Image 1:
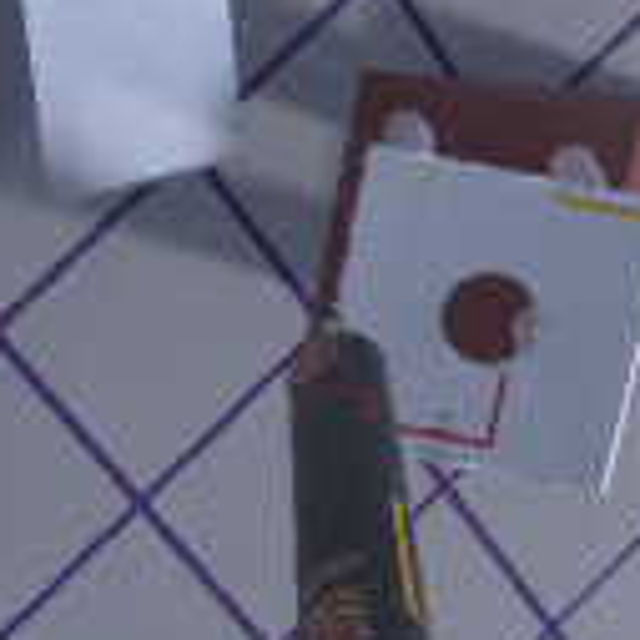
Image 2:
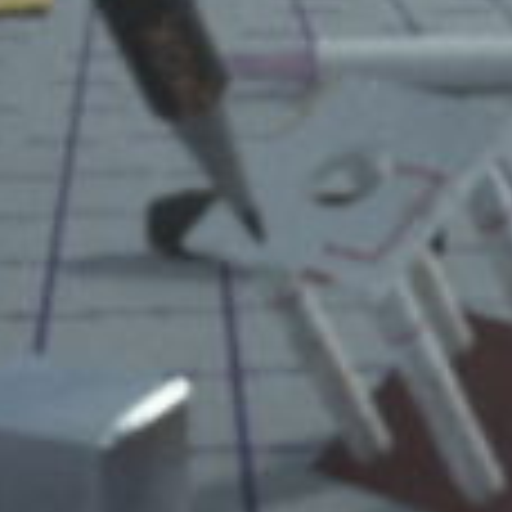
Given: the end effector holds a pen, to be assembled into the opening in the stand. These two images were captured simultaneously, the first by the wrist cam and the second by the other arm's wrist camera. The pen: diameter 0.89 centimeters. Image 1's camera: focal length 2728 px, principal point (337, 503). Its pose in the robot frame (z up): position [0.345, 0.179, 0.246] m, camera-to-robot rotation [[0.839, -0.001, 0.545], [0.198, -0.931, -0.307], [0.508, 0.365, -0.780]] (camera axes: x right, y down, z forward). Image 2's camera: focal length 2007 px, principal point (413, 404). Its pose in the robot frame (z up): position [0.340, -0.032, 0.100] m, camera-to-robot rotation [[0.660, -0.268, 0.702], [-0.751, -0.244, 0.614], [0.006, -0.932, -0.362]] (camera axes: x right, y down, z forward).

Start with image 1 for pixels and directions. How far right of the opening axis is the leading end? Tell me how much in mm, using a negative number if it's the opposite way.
-15.0

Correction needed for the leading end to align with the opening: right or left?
right

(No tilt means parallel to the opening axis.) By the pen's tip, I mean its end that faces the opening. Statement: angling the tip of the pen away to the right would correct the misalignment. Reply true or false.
true

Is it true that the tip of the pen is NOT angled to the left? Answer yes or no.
no

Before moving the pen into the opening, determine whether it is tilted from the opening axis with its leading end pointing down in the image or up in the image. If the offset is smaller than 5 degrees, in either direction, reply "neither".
neither

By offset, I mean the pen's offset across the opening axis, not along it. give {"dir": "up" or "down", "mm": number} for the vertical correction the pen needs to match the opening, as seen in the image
{"dir": "down", "mm": 1.6}

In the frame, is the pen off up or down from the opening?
up

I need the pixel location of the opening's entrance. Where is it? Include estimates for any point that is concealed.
(489, 321)

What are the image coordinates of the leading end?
(332, 316)

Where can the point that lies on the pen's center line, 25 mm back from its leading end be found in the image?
(340, 394)

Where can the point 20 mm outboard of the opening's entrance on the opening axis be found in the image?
(500, 377)

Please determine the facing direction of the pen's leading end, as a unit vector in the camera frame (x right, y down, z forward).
[-0.03, -0.33, 0.94]

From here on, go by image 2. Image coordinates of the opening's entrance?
(347, 174)

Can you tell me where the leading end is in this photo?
(261, 241)

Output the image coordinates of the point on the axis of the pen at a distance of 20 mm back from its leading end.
(190, 95)

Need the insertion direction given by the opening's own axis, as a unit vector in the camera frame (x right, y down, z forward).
[0.34, 0.66, 0.67]

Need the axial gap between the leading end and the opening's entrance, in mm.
4.3

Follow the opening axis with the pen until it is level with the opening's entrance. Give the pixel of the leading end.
(276, 269)

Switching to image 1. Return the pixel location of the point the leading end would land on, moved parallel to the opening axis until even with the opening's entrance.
(332, 304)
